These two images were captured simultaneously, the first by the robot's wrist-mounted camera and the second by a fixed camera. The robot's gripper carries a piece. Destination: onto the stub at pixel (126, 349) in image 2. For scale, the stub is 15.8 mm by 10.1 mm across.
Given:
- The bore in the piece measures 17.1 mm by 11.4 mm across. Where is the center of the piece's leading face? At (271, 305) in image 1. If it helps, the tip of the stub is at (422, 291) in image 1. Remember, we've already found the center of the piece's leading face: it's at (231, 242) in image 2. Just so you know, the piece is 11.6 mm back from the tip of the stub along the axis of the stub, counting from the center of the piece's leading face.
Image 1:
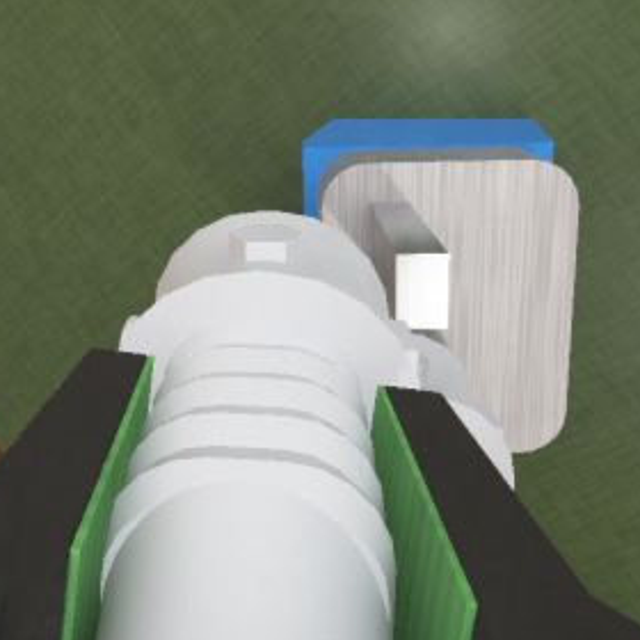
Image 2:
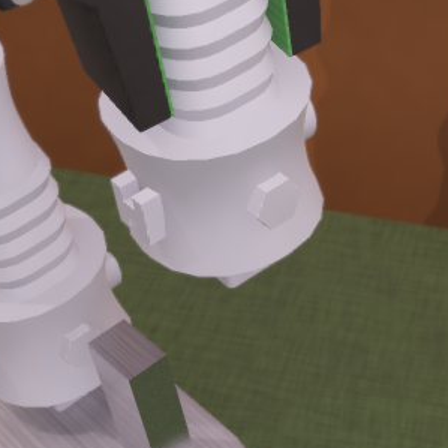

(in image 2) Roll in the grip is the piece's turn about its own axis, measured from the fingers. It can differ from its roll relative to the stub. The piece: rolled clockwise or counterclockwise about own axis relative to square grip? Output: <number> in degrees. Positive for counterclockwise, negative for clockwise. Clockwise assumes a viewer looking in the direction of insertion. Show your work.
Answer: Across its leading end, its midline runs from (198, 263) to (263, 223)
Square in the fingers, that would run from (195, 260) to (266, 225)
So it's rolled about 7° counterclockwise
=> 7

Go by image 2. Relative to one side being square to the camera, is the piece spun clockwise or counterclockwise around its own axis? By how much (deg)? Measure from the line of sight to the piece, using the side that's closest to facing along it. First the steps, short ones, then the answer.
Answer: Across its leading end, its midline runs from (198, 263) to (263, 223)
Square to the camera, that would run from (190, 249) to (271, 235)
So it's rolled about 31° counterclockwise
=> Counterclockwise, 31 degrees

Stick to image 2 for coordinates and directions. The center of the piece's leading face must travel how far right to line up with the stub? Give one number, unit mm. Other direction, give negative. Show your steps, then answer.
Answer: Leading end at (231, 242), stub at (126, 349)
Gap along the axis ≈ 11.6 mm
Pushed straight on, it lands at (239, 280)
Its miss has a component of 126.8 px right
Scale that way ≈ 4.57 px/mm
Offset = 126.8 / 4.57 = 27.7 mm
=> -27.7

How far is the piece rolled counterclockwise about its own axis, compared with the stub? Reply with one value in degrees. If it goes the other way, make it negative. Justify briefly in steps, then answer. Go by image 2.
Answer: Across its leading end, its midline runs from (198, 263) to (263, 223)
Matched to the stub, that would run from (198, 263) to (262, 222)
So it's rolled about 2° clockwise
=> -2

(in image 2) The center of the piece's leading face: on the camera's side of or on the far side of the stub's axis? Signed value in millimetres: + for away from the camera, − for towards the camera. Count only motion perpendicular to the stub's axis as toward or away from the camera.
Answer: 11.7

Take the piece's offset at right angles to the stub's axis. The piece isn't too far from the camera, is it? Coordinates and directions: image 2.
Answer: Yes, it is.

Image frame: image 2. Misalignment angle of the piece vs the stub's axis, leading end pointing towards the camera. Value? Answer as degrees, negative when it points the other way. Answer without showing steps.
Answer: -1
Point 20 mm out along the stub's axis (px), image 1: (447, 337)
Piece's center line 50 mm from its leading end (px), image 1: (256, 482)
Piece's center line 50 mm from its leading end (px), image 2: (196, 47)
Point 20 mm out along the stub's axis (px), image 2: (104, 282)
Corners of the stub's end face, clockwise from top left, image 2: (86, 343), (123, 318), (166, 354), (128, 380)
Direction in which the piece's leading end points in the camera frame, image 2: [0.10, 0.68, 0.72]
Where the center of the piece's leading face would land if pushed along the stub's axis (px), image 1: (272, 282)

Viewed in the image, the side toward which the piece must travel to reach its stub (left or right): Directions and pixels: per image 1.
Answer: Right

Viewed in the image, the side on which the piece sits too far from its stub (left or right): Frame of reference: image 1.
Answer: Left
